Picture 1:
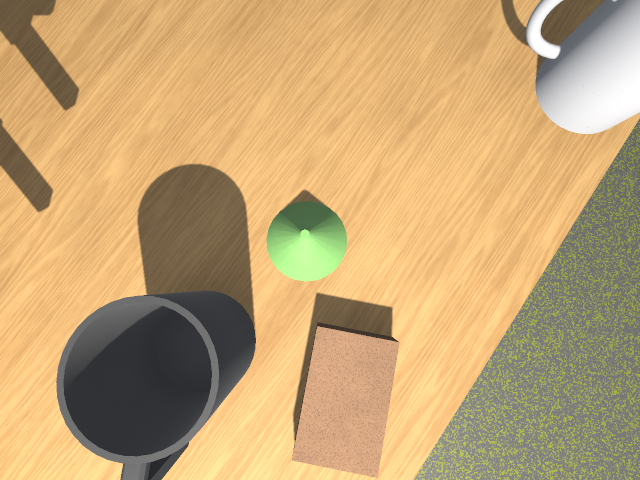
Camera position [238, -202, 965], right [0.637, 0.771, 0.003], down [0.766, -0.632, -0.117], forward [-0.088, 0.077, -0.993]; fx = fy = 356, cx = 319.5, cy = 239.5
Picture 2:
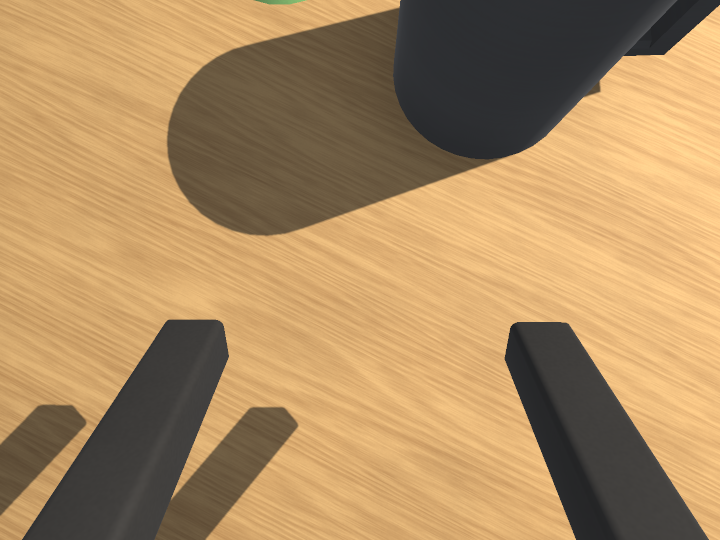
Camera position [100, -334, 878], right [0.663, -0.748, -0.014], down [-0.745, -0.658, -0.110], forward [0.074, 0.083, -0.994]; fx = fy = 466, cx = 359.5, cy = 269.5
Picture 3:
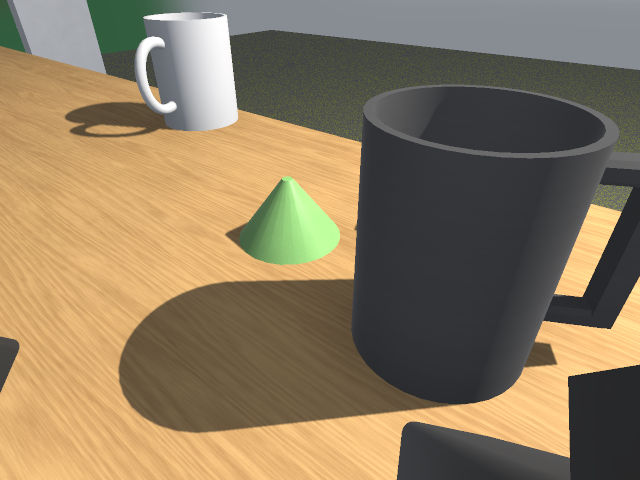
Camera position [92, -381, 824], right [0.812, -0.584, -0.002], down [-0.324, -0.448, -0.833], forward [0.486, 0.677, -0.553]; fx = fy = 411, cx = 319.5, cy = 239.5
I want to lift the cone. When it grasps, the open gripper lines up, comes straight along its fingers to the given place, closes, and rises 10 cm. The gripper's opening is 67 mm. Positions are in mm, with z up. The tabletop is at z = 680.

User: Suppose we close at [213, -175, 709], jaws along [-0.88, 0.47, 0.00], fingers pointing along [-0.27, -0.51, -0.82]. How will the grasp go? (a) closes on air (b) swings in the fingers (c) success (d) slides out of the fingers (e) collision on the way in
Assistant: a
